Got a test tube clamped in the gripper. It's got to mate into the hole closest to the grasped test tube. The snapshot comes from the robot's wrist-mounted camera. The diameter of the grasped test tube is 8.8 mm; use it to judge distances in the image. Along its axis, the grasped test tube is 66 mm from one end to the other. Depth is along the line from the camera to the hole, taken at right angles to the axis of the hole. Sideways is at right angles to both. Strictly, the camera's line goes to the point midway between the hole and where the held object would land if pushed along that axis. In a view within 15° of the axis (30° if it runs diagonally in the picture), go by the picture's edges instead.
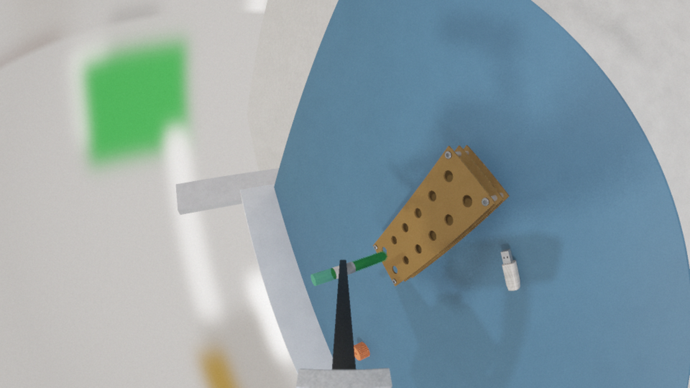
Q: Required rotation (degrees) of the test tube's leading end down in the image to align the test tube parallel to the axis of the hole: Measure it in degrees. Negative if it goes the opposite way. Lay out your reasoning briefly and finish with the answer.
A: Leading end at [386, 254]
50 mm back along its center line: [332, 273]
If it were straight, that would be at [332, 273]
The difference has a component of 0.0 px up in the image
At about 1.35 px/mm, that's 0.0 / 1.35 = 0.0 mm
Its tail end leans asin(0.0 / 50) = 0° that way
=> 0
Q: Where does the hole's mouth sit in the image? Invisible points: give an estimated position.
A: [432, 235]
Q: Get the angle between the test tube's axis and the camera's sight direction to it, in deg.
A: 56
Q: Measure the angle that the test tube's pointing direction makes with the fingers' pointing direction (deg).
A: 60
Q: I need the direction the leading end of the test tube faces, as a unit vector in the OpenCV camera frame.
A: [0.86, -0.16, 0.48]
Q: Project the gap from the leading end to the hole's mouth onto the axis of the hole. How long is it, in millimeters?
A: 58.8 mm
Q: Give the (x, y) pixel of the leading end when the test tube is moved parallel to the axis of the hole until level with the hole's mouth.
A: [432, 236]
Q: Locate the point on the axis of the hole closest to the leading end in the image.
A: [385, 254]
